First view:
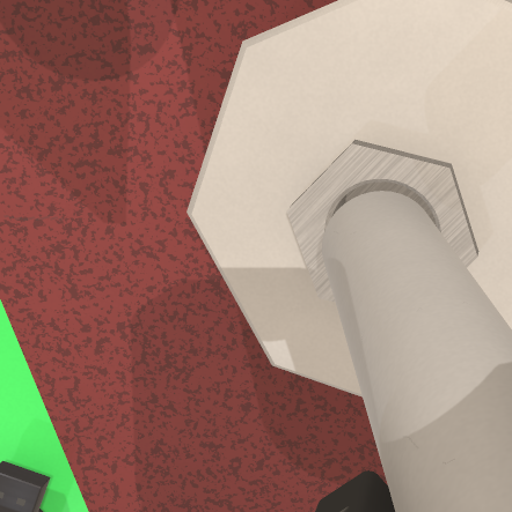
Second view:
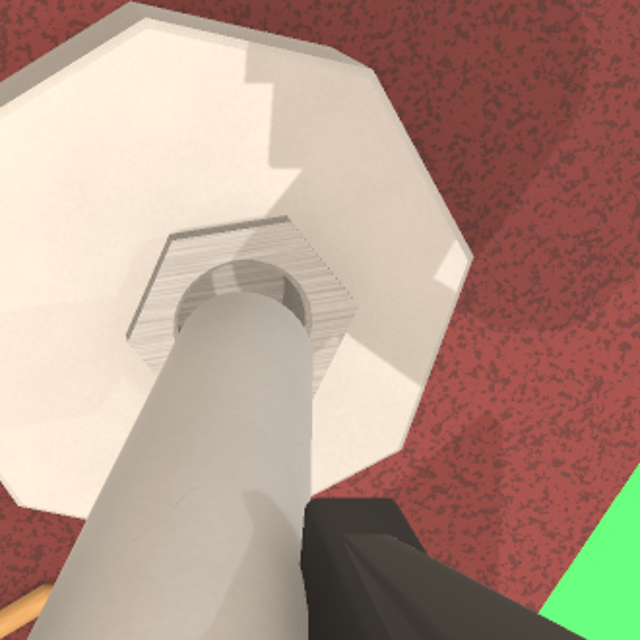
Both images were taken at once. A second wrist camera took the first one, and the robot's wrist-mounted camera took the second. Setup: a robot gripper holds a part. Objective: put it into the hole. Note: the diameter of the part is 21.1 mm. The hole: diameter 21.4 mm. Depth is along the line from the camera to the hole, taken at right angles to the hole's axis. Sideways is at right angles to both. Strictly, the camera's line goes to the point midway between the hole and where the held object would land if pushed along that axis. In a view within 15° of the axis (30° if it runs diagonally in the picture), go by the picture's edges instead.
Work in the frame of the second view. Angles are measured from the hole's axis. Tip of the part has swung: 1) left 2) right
2

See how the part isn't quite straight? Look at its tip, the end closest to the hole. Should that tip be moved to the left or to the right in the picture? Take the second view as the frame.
Left

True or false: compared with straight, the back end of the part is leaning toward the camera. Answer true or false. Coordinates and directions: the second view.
true

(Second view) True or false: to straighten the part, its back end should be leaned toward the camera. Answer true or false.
false
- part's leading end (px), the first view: [379, 245]
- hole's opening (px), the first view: [383, 234]
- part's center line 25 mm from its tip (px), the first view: [402, 292]
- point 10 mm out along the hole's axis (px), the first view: [374, 252]
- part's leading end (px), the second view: [243, 357]
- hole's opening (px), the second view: [242, 325]
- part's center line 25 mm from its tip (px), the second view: [231, 407]
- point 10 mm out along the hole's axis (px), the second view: [255, 350]
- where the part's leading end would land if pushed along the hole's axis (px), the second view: [230, 329]
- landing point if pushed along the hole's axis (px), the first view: [388, 225]
